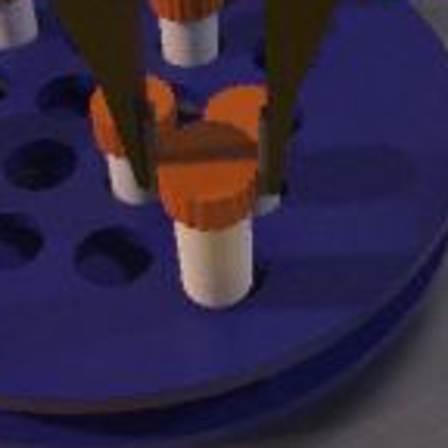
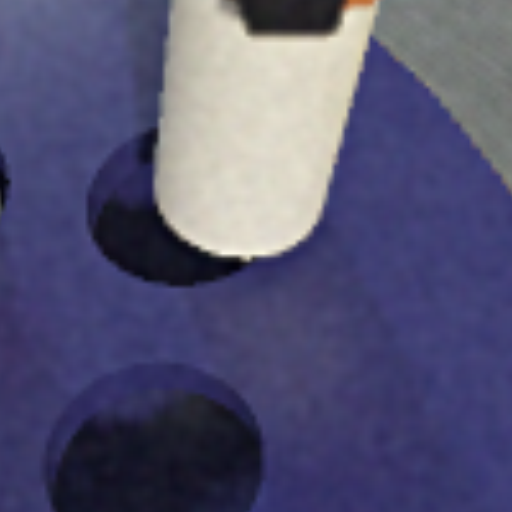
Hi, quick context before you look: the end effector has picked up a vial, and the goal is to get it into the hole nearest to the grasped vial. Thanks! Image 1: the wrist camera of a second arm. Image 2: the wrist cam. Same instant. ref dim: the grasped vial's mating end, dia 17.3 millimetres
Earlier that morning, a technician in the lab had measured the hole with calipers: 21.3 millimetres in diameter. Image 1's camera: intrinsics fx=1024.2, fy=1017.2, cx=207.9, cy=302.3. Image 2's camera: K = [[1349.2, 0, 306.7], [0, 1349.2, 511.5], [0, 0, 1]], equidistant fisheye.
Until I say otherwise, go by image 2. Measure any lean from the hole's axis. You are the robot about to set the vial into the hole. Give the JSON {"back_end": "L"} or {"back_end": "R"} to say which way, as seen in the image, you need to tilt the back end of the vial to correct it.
{"back_end": "L"}

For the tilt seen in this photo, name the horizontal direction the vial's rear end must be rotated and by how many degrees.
Left, 9°

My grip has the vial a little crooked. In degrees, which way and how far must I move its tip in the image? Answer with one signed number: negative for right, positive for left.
-9°

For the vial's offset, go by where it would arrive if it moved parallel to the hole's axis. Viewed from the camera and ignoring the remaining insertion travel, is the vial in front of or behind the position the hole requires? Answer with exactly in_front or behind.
in_front

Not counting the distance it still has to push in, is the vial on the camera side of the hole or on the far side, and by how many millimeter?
On the camera side, 2.1 mm.

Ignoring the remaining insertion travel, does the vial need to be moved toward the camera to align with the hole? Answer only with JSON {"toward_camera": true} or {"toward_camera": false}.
{"toward_camera": false}

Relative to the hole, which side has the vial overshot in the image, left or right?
Right

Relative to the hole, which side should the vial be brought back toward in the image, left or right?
Left

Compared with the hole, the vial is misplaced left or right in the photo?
Right
